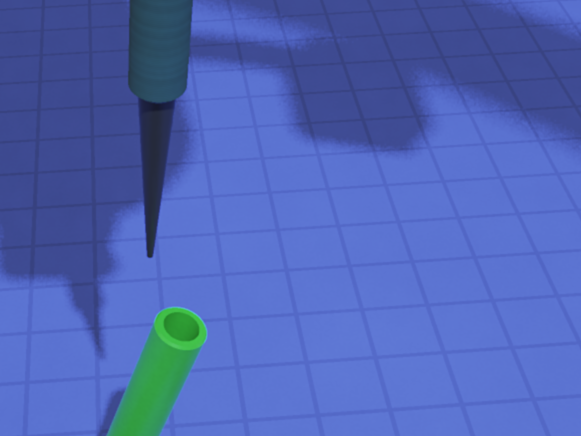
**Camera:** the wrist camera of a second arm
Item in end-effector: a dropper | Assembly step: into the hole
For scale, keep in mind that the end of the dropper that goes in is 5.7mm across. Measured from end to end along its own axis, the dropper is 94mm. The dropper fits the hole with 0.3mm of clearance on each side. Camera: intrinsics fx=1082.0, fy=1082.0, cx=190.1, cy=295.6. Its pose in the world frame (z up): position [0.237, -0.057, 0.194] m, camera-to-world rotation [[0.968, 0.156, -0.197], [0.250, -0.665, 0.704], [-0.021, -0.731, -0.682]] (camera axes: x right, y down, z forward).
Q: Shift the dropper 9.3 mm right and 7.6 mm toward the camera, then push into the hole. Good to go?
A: No. Swing the dropper's back end 12° right and 5° away from the camera, pivoting on its tip. Then make that move, and push it straight in.

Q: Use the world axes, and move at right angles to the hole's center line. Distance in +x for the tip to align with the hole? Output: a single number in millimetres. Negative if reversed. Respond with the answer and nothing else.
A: +8.8

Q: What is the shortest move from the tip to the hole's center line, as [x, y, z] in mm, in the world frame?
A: [8.8, -7.6, -2.9]

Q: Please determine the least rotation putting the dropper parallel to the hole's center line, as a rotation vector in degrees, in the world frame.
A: [-4, 12, 1]
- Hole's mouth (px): (181, 326)
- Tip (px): (149, 255)
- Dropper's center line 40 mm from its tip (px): (158, 56)
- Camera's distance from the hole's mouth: 17.7 cm
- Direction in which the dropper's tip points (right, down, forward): [-0.06, 0.66, 0.75]

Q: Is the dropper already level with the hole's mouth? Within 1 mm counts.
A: No
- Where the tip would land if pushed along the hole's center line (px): (142, 275)
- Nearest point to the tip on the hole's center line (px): (190, 307)
